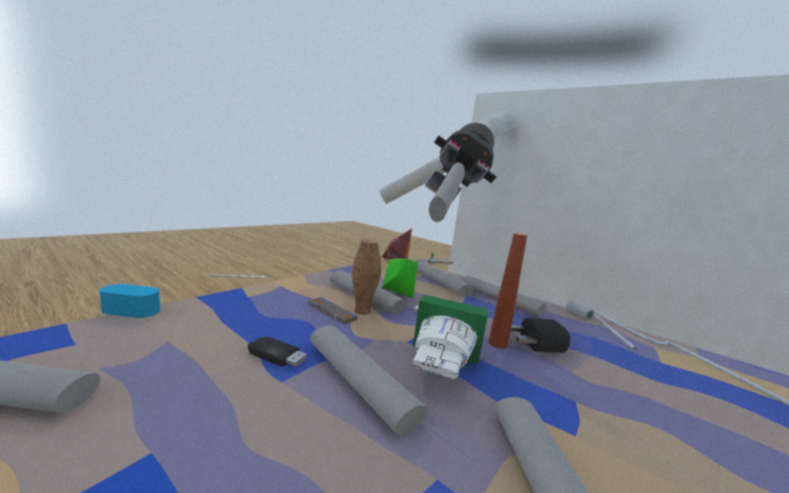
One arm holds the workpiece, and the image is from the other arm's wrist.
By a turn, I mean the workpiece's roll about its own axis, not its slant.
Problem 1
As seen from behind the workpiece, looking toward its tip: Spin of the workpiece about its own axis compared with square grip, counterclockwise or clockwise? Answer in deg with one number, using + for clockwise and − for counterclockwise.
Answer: 30
